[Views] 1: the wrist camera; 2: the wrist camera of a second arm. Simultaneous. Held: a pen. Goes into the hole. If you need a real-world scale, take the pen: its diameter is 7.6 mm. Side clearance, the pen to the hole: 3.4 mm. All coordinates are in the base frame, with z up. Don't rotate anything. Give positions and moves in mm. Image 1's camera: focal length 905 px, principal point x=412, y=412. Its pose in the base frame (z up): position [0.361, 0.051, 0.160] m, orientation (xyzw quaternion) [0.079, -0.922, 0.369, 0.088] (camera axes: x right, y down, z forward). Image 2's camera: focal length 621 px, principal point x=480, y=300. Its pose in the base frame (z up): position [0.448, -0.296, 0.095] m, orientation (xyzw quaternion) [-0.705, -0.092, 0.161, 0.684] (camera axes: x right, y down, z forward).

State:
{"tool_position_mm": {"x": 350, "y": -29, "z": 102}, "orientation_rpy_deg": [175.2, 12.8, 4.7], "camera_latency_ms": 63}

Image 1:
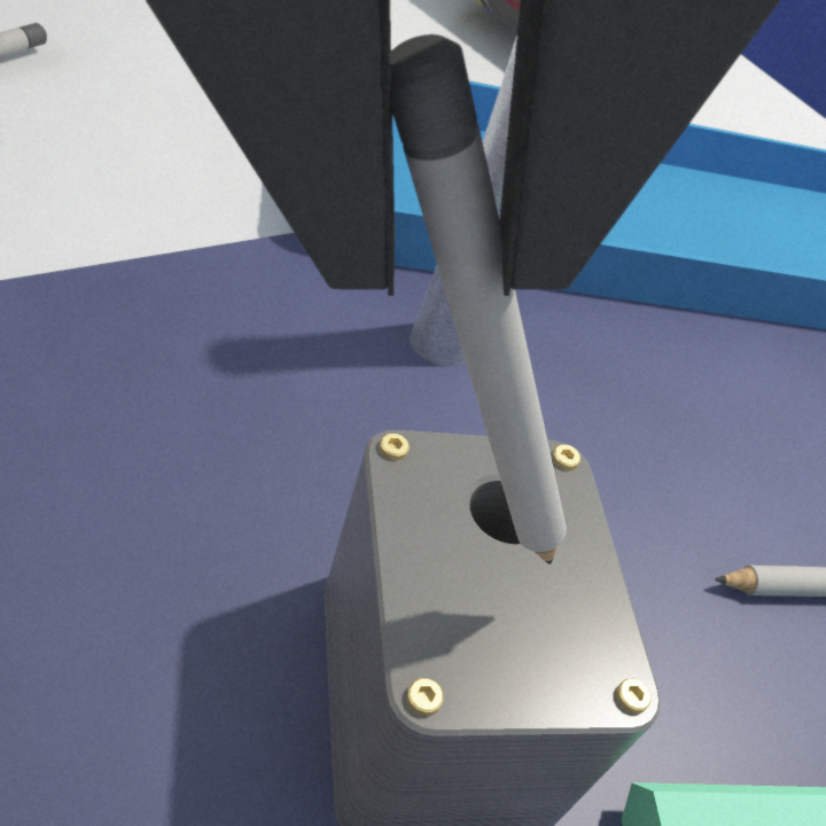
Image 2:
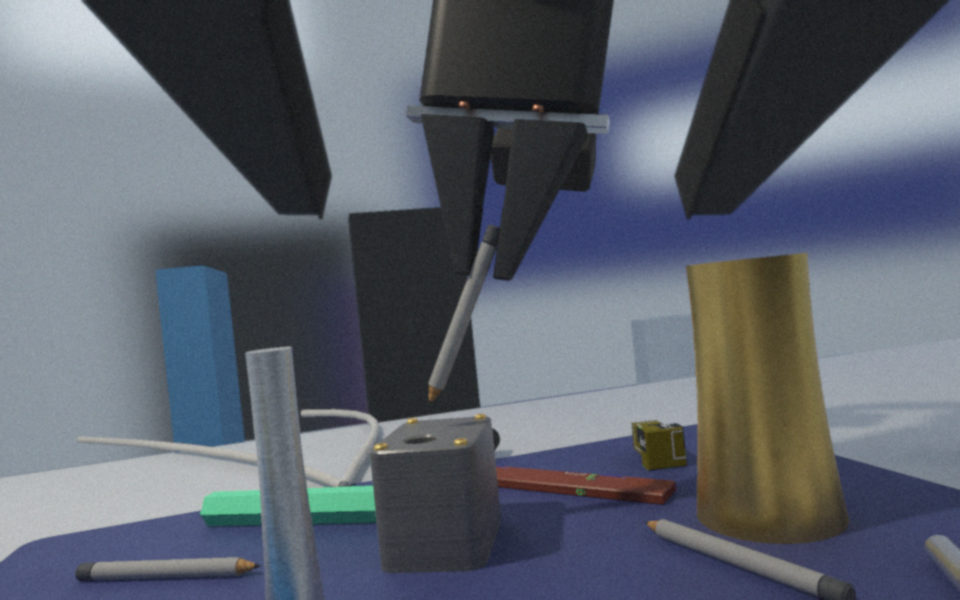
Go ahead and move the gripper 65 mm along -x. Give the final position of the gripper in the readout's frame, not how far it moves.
{"x": 285, "y": -29, "z": 102}

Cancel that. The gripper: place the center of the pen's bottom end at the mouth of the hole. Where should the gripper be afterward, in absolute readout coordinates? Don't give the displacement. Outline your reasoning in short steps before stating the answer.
Now at {"x": 350, "y": -29, "z": 102}
Move by {"x": 3, "y": -19, "z": -12}
x: 350 + 3 = 353
y: -29 - 19 = -48
z: 102 - 12 = 90
=> {"x": 353, "y": -48, "z": 90}
